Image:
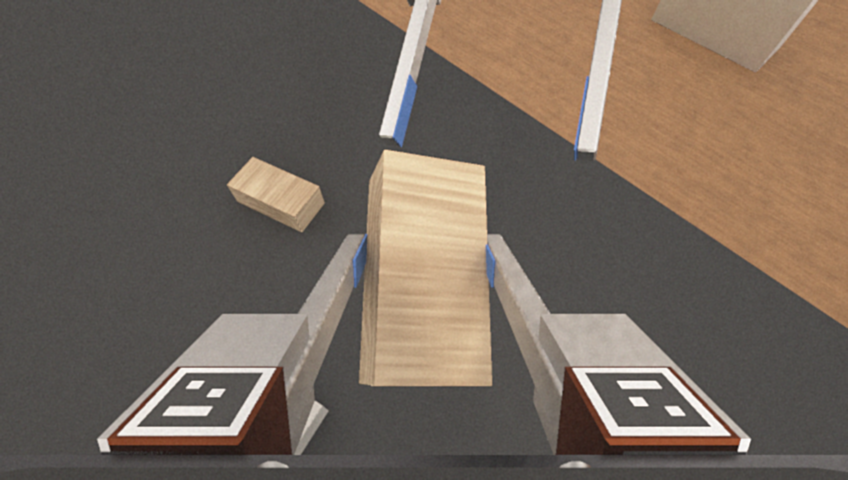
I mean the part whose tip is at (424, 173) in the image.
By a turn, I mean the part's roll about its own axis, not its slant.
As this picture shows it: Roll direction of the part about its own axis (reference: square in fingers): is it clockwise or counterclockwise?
Clockwise
